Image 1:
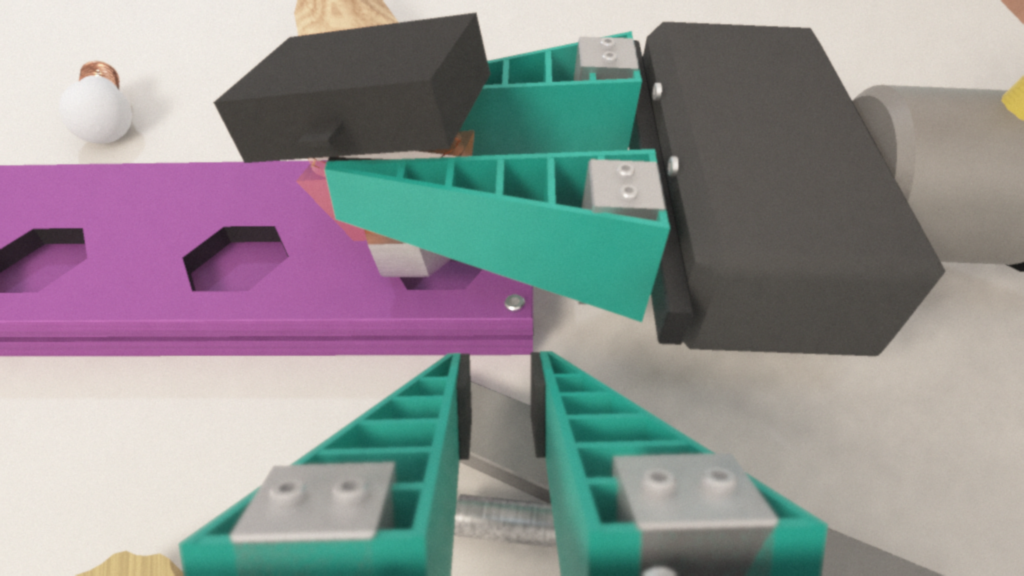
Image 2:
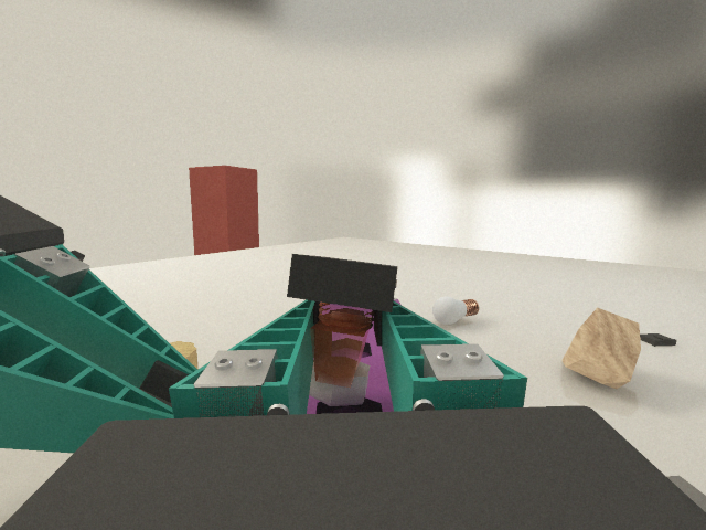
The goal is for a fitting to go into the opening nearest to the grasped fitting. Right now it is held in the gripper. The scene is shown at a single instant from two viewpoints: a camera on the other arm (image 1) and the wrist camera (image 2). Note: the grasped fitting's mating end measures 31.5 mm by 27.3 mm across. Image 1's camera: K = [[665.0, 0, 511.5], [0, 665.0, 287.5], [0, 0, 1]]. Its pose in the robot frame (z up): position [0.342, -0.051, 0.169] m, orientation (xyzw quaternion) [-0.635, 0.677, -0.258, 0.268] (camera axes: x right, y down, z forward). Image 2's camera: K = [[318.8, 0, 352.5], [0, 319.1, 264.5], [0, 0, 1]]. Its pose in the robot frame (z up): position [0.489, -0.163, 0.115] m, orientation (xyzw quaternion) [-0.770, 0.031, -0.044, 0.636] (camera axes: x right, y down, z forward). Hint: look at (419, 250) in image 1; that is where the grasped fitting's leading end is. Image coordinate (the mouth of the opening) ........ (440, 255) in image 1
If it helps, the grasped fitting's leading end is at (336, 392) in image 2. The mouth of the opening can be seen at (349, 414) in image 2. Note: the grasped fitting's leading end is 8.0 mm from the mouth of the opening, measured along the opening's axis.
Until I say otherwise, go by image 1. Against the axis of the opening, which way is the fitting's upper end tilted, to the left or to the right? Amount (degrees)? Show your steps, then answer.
Lower end at (419, 250)
50 mm back along its center line: (367, 104)
If it were straight, that would be at (393, 111)
The difference has a component of 25.6 px to the left
At about 3.79 px/mm, that's 25.6 / 3.79 = 6.8 mm
Its upper end leans asin(6.8 / 50) = 8° that way, so its lower end points to the right
So: left, 8 degrees
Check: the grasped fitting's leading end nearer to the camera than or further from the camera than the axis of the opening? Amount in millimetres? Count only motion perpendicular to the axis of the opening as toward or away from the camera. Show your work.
Image 1: lower end at (419, 250), opening at (440, 255)
Image 2: lower end at (336, 392), opening at (349, 414)
Let g be the gap along the axis, d the offset away from image 1's camera, and s the offset to the right in image 1
s ≈ -6.5 mm
In image 1 it looks 2.5 mm out along the axis: 0.73 g + 0.68 d + 0.01 s = 2.5
In image 2 it looks -6.4 mm across the axis (right is positive): 0.97 d + 0.26 s = -6.4
Solving: g = 8.0 mm, d = -4.9 mm
So: nearer, 4.9 mm
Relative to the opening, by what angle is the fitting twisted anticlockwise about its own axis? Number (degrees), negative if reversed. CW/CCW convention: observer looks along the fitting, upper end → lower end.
-10
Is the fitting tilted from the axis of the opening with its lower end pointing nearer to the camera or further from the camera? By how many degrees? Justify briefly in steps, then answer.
If it were straight, the fitting would be seen about 48° from end-on
It's seen about 56° from end-on
Its upper end leans 56 - 48 = 8° further from the camera, so its lower end points nearer to the camera
So: nearer, 8 degrees
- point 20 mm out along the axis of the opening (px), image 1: (433, 208)
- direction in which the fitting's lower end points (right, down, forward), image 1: [0.19, 0.75, 0.63]
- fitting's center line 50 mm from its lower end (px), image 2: (350, 289)
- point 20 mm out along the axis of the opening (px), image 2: (350, 375)
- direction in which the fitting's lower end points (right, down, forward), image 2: [-0.13, 0.99, 0.02]
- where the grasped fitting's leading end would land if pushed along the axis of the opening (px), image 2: (336, 407)
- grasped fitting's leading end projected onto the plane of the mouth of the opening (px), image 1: (422, 268)
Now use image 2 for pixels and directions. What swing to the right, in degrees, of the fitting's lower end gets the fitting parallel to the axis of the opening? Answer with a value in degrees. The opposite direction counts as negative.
6
